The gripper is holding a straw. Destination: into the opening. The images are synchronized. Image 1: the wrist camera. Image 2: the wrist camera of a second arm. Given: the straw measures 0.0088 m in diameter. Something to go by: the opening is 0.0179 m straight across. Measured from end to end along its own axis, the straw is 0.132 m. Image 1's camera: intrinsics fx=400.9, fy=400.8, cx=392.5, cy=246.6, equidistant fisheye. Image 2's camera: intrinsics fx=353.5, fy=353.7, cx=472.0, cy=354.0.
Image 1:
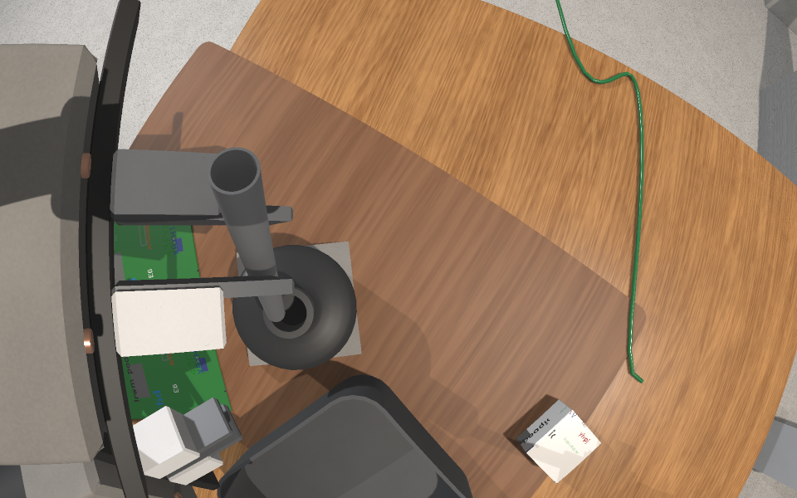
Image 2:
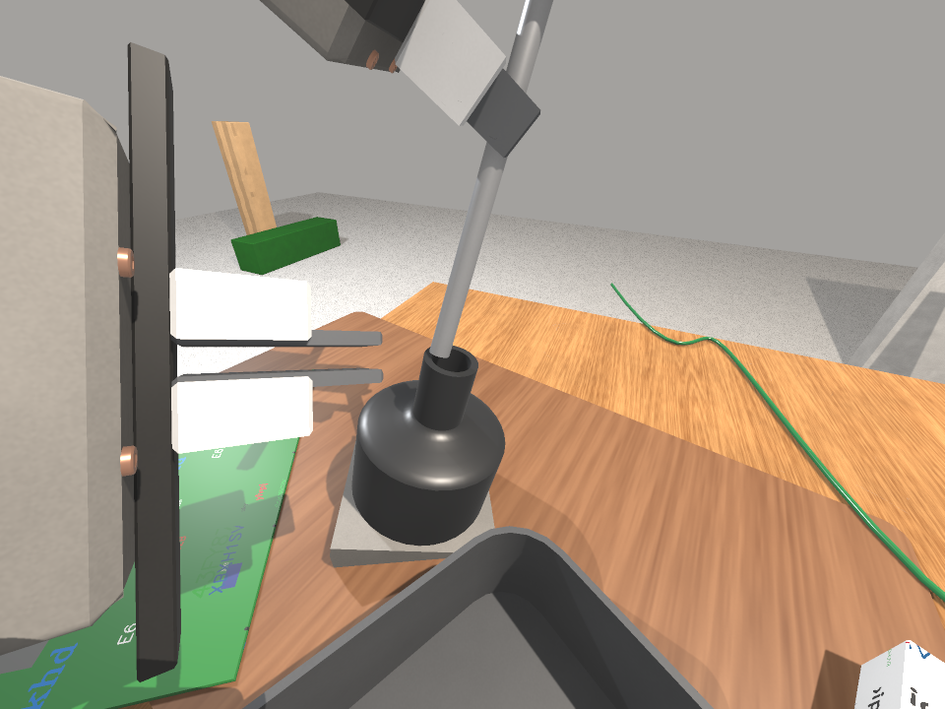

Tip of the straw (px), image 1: (275, 312)
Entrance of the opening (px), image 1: (288, 313)
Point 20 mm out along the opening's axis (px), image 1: (284, 316)
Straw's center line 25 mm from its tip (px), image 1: (272, 302)
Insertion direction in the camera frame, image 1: [-0.18, 0.09, 0.98]
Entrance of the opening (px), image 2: (451, 359)
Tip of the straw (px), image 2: (439, 353)
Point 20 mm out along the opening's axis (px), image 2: (461, 319)
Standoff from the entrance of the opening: 1.6 mm
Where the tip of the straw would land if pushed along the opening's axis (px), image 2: (438, 356)
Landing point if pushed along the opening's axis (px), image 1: (276, 312)

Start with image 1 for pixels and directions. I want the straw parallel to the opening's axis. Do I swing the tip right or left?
Right

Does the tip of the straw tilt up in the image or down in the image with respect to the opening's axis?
Down

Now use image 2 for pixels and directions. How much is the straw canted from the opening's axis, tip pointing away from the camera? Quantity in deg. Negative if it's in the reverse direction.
-14.1
